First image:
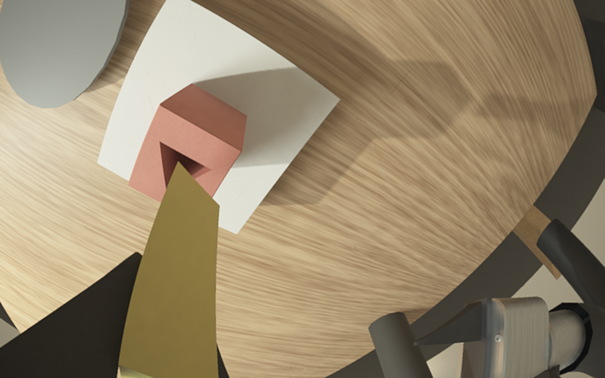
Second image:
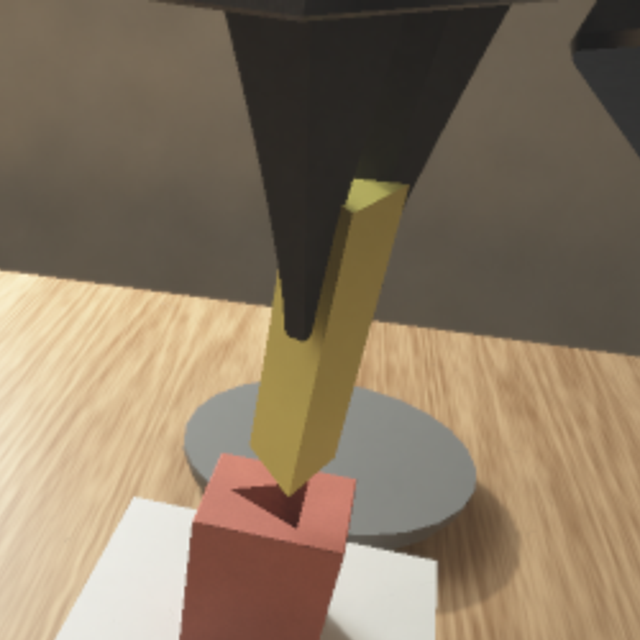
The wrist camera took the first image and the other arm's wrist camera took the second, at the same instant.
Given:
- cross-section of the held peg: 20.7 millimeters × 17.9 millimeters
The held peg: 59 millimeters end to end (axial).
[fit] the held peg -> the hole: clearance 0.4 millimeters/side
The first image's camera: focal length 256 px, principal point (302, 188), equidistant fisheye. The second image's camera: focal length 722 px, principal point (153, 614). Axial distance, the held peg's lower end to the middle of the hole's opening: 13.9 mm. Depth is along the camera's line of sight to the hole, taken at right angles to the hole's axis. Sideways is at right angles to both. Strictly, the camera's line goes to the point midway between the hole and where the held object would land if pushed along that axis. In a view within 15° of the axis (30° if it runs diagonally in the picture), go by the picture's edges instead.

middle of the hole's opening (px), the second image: (278, 499)

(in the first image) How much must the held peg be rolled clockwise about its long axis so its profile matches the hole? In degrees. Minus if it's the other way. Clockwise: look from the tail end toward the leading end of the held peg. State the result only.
-23.4

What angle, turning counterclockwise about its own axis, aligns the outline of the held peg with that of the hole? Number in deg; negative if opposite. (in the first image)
+23.4
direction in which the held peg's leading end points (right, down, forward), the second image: [-0.04, 0.67, 0.74]
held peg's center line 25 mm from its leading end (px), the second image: (312, 368)
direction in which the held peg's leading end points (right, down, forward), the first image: [-0.21, -0.54, 0.81]
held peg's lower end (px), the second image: (290, 466)
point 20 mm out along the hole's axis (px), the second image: (292, 429)
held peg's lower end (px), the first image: (186, 194)
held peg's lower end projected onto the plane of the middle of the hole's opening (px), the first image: (194, 173)

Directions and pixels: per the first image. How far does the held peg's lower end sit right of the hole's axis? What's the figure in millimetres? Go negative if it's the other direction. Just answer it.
+6

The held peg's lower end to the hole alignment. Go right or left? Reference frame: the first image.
left
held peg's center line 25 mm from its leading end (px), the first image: (172, 250)
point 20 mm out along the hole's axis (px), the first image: (162, 199)
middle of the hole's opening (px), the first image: (178, 169)
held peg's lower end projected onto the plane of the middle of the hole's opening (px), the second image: (280, 514)
